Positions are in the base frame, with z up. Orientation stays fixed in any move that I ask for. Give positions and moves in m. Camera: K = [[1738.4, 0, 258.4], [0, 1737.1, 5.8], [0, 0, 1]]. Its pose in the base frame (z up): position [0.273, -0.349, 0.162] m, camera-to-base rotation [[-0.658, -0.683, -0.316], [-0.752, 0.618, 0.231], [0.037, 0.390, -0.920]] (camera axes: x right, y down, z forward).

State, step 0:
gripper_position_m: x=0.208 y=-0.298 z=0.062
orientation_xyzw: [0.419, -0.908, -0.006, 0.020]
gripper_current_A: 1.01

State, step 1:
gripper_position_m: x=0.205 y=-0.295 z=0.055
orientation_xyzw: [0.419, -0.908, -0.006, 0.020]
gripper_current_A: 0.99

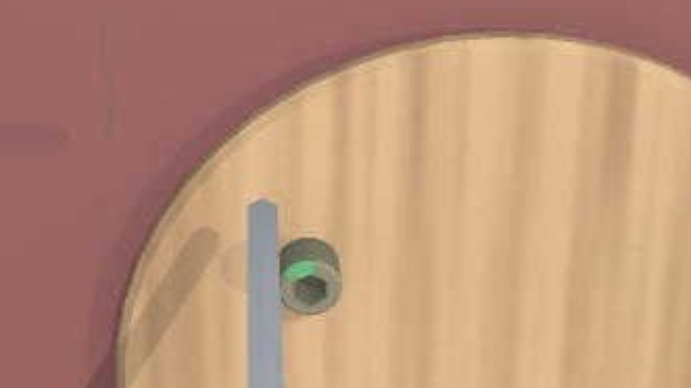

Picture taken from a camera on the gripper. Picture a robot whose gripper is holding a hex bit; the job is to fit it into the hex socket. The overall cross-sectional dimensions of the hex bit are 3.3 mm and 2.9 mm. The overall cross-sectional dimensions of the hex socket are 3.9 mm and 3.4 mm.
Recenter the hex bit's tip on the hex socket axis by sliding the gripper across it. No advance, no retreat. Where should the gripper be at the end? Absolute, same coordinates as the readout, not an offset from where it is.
x=0.191 y=-0.290 z=0.055
